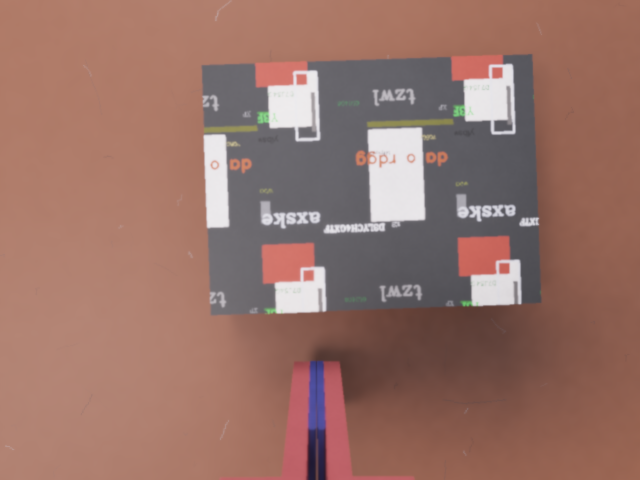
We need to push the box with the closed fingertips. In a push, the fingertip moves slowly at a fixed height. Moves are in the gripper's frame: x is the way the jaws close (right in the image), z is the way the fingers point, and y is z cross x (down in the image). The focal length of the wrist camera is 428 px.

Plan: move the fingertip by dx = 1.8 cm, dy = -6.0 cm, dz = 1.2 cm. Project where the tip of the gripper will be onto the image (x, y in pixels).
(370, 200)

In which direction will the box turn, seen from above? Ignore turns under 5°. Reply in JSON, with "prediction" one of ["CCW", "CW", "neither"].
{"prediction": "neither"}

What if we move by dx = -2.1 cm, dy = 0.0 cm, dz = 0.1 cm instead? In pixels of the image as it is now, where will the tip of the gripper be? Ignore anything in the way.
(253, 386)
